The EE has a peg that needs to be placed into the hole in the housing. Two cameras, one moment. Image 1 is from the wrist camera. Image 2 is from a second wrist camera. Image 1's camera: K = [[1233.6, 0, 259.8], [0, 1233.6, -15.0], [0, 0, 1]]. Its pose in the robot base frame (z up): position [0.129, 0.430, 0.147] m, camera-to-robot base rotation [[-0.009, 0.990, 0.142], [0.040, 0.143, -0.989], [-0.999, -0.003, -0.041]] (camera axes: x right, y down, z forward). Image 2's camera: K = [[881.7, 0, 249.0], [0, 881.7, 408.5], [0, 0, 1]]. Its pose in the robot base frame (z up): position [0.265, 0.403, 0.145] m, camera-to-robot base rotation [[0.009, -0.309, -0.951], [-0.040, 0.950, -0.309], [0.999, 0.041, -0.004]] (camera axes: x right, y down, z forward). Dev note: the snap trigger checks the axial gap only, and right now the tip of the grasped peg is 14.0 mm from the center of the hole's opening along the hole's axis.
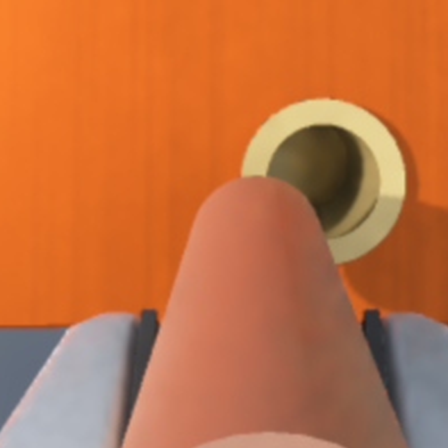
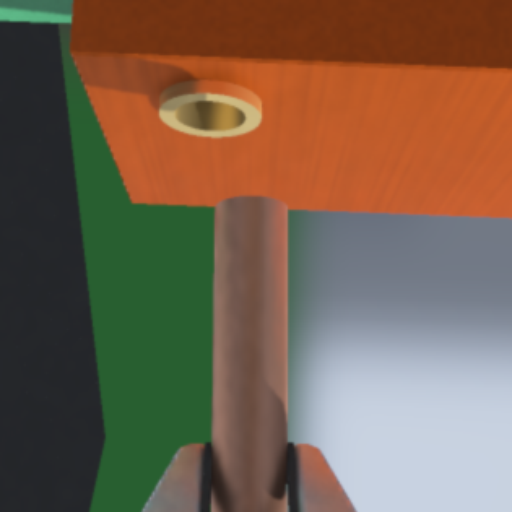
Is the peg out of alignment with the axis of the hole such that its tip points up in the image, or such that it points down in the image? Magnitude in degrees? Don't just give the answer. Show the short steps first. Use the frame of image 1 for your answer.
Tip at [256, 240]
30 mm back along its center line: [259, 334]
If it were straight, that would be at [279, 316]
The difference has a component of 18.4 px down in the image
At about 20.19 px/mm, that's 18.4 / 20.19 = 0.9 mm
Its rear end leans asin(0.9 / 30) = 2° that way, so its tip points up in the image
Answer: Up, 2 degrees

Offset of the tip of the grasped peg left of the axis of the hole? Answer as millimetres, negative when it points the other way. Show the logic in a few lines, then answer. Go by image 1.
Tip at [256, 240], hole at [323, 181]
Gap along the axis ≈ 14.0 mm
Pushed straight in, it lands at [250, 220]
Its miss has a component of 73.0 px left
Scale that way ≈ 11.58 px/mm
Offset = 73.0 / 11.58 = 6.3 mm
Answer: +6.3

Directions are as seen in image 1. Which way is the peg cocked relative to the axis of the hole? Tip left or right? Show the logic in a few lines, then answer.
Tip at [256, 240]
30 mm back along its center line: [259, 334]
If it were straight, that would be at [279, 316]
The difference has a component of 19.8 px left
At about 19.8 px/mm, that's 19.8 / 19.8 = 1.0 mm
Its rear end leans asin(1.0 / 30) = 2° that way, so its tip points right
Answer: Right

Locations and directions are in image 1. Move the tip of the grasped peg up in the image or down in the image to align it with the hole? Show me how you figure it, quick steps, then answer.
Tip at [256, 240], hole at [323, 181]
Gap along the axis ≈ 14.0 mm
Pushed straight in, it lands at [250, 220]
Its miss has a component of 38.5 px down in the image
Scale that way ≈ 11.73 px/mm
Offset = 38.5 / 11.73 = 3.3 mm
Answer: Up
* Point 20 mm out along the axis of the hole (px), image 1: [349, 203]
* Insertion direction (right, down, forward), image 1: [-0.04, 0.08, 1.00]
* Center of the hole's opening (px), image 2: [210, 116]
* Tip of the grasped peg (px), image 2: [251, 208]
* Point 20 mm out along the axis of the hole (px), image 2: [203, 257]
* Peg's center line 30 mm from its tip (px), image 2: [249, 432]
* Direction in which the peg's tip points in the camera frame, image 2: [0.01, -0.99, 0.12]
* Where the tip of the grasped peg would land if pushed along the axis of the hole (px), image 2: [255, 108]
